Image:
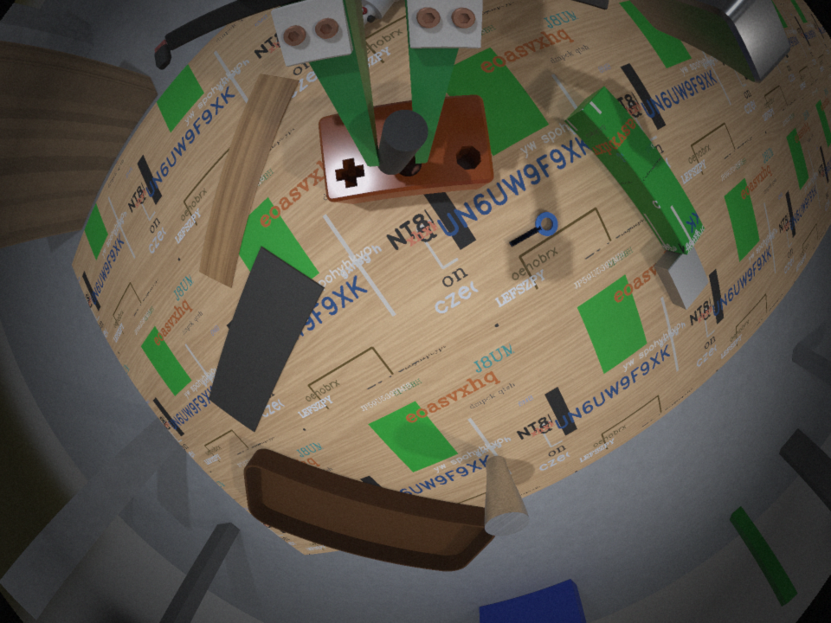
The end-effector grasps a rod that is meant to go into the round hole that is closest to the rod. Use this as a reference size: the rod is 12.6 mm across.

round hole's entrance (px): [408, 163]
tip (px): [391, 160]
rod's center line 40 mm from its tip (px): [401, 138]
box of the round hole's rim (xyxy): [394, 150, 421, 176]
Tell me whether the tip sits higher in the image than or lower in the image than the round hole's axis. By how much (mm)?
lower, 1.2 mm
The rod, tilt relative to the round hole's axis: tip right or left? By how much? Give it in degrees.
left, 12°
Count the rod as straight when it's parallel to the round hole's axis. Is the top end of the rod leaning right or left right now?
Right
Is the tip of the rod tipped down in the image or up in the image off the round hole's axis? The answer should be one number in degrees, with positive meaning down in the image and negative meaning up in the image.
0
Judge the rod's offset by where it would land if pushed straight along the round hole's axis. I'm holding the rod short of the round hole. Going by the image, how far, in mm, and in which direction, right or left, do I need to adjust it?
6.0 mm, right
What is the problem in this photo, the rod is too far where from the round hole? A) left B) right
A
